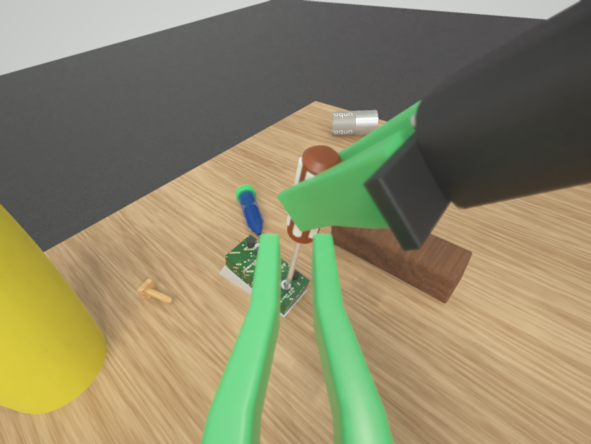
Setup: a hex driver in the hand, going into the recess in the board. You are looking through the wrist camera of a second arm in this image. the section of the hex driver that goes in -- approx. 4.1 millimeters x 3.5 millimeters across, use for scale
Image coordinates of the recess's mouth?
(286, 284)
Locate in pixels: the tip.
(288, 282)
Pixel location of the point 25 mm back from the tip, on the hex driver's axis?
(292, 267)
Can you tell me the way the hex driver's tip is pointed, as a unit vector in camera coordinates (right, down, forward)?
[-0.14, 0.58, 0.80]
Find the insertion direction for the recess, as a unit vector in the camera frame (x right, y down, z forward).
[-0.15, 0.60, 0.79]
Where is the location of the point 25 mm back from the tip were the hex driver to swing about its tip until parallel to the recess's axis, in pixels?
(292, 266)
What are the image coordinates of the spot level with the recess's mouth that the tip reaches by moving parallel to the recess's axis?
(287, 285)
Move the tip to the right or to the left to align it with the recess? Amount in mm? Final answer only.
1.2 mm left
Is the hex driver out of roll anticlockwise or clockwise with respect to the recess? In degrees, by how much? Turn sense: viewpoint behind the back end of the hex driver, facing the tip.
Hard to tell from this view: probably between 19° clockwise and 30° anticlockwise. I'd look again from closer, or from another side.
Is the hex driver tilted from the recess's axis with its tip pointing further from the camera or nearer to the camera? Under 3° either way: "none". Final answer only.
none
